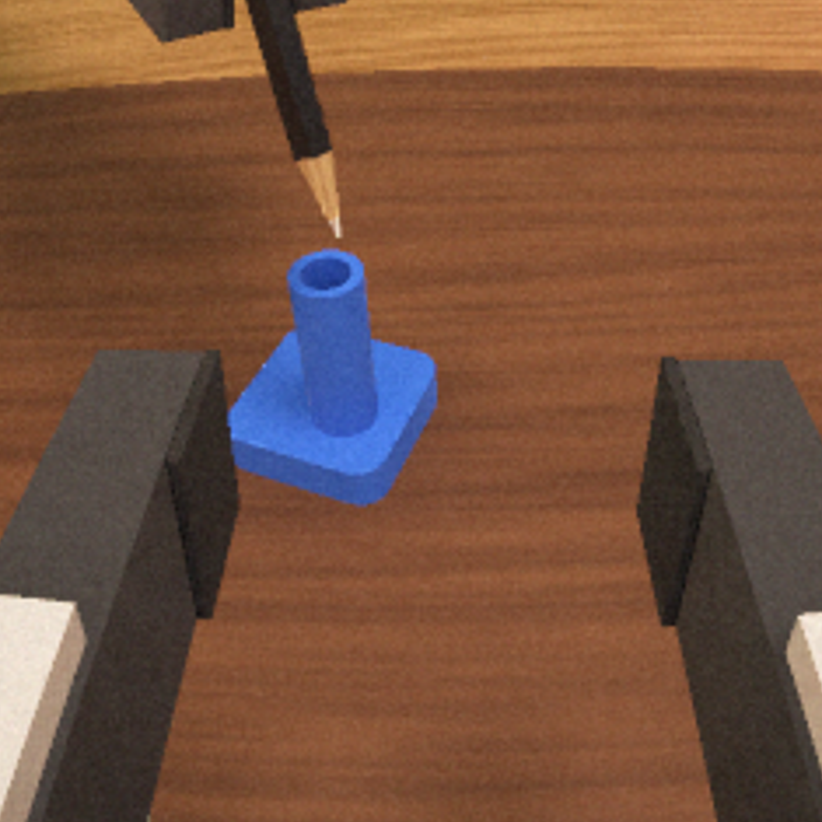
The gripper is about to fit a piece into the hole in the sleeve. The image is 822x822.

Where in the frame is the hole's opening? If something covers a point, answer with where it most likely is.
[325, 273]
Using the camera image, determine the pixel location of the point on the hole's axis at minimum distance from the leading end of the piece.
[318, 217]
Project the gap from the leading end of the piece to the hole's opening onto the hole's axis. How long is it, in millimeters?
14.0 mm
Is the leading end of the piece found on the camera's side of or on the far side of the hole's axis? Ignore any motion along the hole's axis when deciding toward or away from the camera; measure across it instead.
Camera's side
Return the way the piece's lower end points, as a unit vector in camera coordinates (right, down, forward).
[0.20, 0.81, 0.55]
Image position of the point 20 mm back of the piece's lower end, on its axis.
[310, 143]
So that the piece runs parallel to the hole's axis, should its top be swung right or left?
Right
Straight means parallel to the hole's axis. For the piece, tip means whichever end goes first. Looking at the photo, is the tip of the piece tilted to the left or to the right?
To the right.
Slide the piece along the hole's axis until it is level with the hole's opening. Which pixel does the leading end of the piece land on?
[345, 294]
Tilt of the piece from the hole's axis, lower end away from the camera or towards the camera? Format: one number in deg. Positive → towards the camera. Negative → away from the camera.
7
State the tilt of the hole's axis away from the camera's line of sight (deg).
53
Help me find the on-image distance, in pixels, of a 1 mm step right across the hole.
4.9
